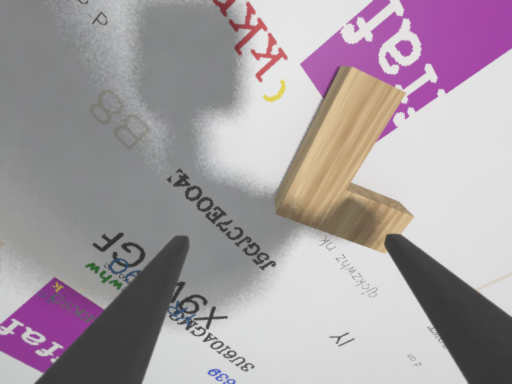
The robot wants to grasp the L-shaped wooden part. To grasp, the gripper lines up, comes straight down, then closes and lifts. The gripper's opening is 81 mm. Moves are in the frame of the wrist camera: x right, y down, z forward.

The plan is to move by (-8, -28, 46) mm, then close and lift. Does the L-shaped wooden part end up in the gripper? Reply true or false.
false

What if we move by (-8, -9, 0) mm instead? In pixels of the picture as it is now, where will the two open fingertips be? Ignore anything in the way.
(169, 220) and (364, 218)

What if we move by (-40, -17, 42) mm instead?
(138, 198) and (279, 197)
